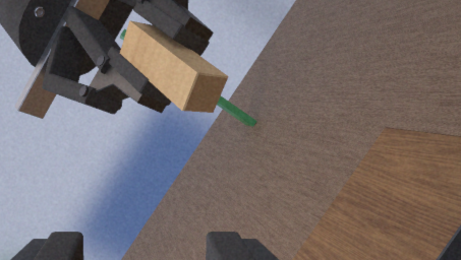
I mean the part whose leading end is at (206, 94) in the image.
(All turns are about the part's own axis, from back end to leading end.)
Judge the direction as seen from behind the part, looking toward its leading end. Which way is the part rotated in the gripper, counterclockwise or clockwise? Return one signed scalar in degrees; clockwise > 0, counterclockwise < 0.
+16

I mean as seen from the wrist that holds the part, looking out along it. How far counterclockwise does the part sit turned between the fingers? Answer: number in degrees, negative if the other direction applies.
-16
